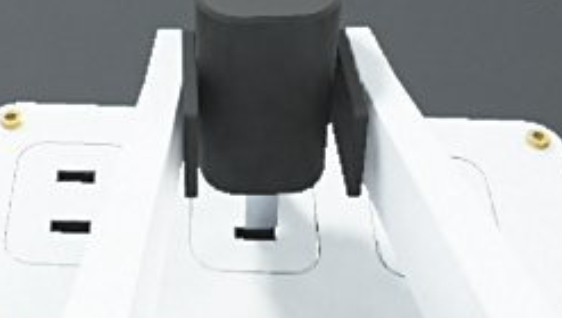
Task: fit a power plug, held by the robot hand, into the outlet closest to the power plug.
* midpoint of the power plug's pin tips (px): (258, 198)
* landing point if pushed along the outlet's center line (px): (257, 204)
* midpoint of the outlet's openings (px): (253, 207)
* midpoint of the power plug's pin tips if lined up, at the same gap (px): (254, 201)
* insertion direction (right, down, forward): [-0.03, 0.77, 0.64]
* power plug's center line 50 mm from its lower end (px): (264, 26)
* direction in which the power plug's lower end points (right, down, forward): [0.04, 0.72, 0.69]
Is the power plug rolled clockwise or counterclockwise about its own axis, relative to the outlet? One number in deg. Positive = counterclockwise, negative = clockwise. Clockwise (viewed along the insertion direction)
1
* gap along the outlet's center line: 2 mm
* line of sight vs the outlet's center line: 39°
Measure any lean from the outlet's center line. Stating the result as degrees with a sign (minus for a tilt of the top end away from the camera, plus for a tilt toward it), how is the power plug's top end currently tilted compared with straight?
+5°
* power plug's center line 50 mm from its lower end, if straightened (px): (282, 11)
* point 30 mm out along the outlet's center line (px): (266, 103)
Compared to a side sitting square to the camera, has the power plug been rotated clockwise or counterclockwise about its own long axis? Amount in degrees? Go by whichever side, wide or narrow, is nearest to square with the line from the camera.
counterclockwise, 5°
